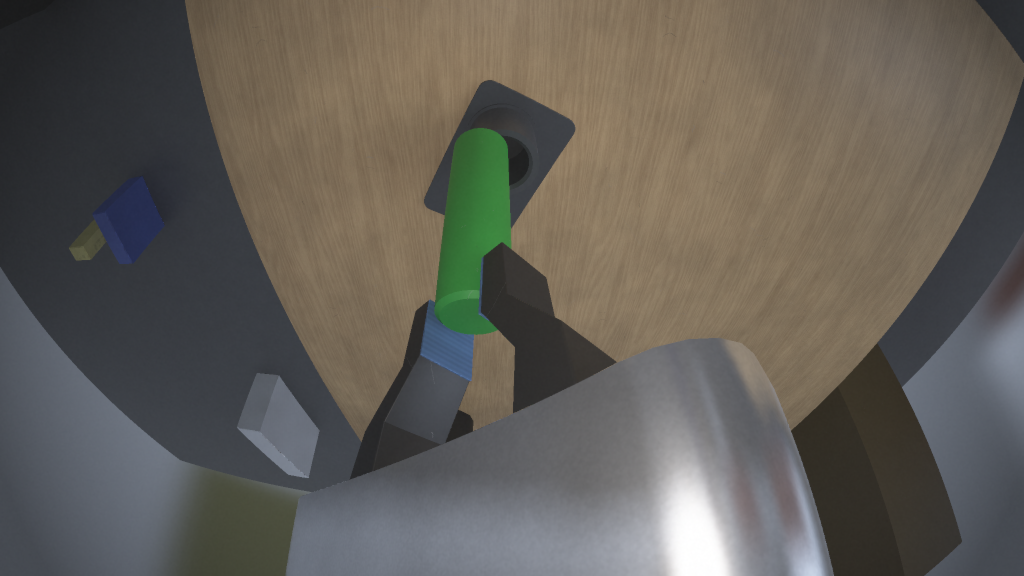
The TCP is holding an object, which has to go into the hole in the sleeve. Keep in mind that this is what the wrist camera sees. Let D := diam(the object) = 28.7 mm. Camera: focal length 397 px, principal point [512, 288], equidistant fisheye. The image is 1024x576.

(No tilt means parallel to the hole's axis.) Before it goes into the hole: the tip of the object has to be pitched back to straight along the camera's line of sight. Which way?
Away from the lens
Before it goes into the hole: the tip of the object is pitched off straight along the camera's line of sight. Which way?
Toward the lens
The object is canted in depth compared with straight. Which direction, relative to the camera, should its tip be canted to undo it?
Away from the camera
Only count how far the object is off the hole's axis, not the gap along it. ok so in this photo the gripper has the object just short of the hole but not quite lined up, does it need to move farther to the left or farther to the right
farther to the right
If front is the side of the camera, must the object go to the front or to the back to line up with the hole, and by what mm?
To the back, 10.6 mm.
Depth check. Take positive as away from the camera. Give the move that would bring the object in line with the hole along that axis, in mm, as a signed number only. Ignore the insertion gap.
+10.6
